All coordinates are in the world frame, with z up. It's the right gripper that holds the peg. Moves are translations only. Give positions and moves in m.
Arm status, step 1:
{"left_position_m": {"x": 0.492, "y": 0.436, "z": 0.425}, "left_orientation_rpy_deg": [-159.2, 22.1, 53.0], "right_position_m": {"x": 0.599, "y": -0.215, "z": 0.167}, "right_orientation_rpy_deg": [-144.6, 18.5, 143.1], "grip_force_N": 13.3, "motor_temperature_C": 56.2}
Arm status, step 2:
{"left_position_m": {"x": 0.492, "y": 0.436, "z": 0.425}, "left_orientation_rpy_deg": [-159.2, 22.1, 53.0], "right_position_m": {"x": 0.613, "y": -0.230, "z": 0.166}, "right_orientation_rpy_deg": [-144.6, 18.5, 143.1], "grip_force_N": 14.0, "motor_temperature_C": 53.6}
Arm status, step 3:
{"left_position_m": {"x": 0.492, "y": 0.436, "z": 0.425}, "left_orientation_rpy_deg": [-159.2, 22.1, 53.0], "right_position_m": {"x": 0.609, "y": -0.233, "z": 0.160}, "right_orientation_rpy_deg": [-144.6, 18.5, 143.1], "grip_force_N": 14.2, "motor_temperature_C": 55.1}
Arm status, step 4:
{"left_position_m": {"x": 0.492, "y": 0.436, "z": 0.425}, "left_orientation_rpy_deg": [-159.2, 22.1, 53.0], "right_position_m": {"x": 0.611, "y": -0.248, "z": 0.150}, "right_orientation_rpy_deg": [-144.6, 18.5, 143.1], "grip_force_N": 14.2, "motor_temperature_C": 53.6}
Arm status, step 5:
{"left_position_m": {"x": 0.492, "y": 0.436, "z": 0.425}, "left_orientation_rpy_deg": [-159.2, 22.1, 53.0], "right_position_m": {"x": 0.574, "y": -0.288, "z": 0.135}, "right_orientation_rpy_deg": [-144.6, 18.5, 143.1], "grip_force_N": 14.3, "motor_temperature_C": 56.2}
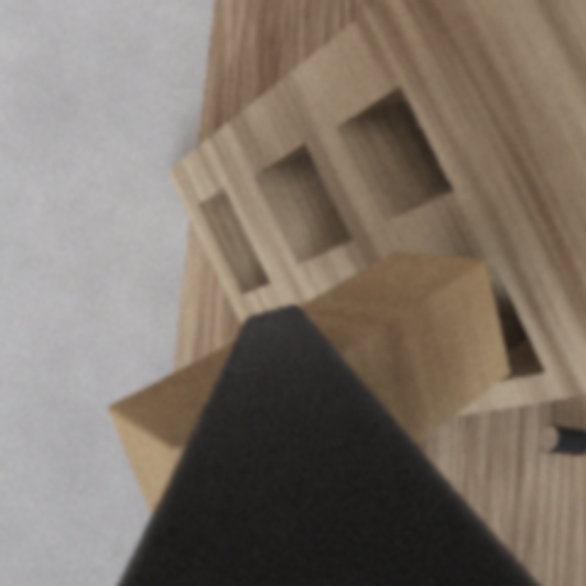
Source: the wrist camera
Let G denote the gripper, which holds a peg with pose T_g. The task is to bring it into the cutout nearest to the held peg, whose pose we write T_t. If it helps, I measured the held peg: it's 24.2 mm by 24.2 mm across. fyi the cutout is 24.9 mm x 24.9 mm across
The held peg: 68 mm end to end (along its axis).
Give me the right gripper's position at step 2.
{"x": 0.613, "y": -0.230, "z": 0.166}
